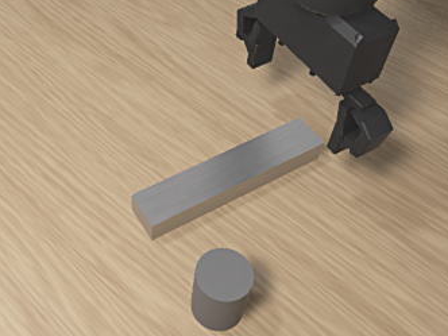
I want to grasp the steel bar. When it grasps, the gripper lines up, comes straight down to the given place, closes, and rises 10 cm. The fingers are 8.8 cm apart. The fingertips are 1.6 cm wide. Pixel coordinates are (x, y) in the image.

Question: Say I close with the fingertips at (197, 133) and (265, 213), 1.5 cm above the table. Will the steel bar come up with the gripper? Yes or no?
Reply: Yes
